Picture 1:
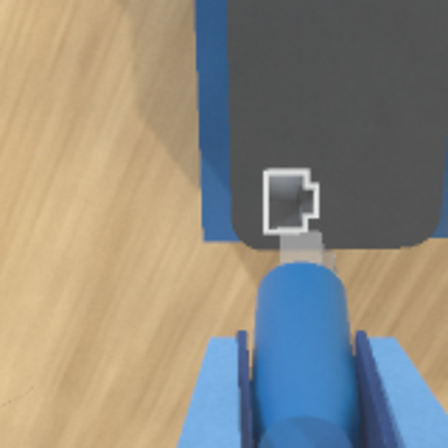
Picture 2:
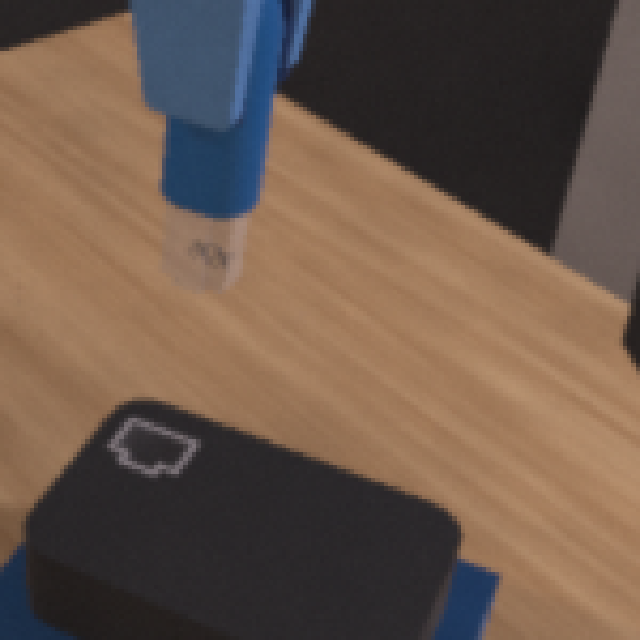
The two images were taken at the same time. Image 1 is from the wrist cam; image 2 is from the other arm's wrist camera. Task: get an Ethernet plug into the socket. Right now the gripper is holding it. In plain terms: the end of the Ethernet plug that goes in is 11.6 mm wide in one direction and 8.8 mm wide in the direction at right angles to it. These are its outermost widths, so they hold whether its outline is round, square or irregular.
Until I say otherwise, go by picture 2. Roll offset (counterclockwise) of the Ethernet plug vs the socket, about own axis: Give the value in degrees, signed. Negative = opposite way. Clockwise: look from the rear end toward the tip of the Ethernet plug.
-1.3
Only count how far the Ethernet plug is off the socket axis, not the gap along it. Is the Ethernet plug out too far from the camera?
No
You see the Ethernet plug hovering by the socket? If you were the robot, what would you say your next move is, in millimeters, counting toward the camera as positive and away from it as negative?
-3 mm
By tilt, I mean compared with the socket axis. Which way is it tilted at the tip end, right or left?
left
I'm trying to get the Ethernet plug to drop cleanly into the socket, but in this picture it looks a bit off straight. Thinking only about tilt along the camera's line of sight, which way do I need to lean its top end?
Toward the camera
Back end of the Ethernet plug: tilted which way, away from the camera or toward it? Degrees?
Away from the camera, 3.1°
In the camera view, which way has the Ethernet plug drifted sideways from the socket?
To the right
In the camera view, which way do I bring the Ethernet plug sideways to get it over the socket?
To the left
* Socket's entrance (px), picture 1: [286, 201]
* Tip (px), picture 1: [299, 263]
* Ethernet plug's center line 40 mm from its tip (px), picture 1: [303, 408]
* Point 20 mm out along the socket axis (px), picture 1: [292, 243]
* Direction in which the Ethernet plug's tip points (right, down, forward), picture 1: [0.07, -0.37, 0.93]
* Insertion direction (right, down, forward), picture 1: [0.00, -0.39, 0.92]
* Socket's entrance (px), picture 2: [153, 445]
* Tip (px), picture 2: [200, 274]
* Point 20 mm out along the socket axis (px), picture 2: [156, 363]
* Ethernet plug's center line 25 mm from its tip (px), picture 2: [216, 139]
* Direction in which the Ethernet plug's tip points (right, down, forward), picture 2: [-0.07, 0.81, 0.58]
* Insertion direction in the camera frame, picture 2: [-0.02, 0.78, 0.62]
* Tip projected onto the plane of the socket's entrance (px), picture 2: [189, 457]
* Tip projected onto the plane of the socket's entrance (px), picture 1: [284, 169]
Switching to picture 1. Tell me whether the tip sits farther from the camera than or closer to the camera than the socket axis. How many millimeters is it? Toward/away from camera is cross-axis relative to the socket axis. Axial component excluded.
Closer, 7 mm
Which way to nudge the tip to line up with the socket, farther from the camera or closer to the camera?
Farther
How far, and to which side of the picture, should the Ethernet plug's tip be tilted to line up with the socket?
3.7° to the left
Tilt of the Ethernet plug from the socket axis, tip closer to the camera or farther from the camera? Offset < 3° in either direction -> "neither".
neither
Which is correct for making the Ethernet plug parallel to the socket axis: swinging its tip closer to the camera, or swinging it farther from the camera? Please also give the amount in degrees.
Closer, 1.8°
